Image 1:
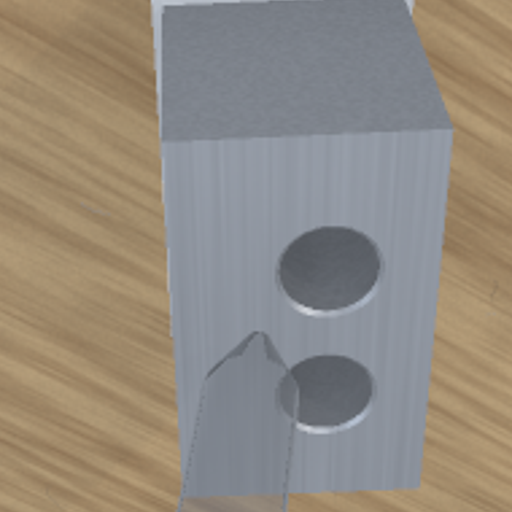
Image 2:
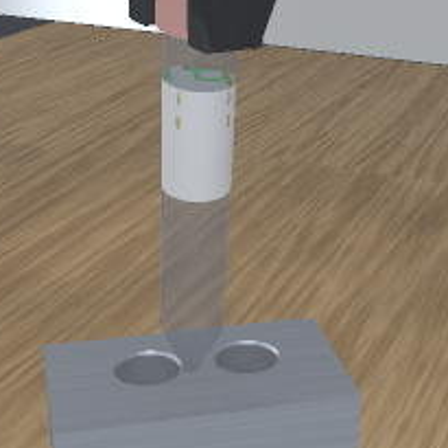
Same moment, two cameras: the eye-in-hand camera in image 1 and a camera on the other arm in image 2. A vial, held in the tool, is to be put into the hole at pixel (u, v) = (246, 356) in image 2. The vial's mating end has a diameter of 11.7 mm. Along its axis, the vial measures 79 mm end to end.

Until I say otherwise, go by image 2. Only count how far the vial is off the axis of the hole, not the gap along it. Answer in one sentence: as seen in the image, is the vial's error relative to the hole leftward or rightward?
Its error is leftward.
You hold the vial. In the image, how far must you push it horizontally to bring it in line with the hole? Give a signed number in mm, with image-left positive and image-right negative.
-10.8 mm
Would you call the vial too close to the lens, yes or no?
Yes
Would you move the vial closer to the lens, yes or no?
No
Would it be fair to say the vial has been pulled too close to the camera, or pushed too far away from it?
pulled
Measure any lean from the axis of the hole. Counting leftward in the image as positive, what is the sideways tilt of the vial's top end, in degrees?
-2.4°
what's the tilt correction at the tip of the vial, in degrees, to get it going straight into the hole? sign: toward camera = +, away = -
+8.4°
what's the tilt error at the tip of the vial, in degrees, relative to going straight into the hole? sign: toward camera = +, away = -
-8.4°
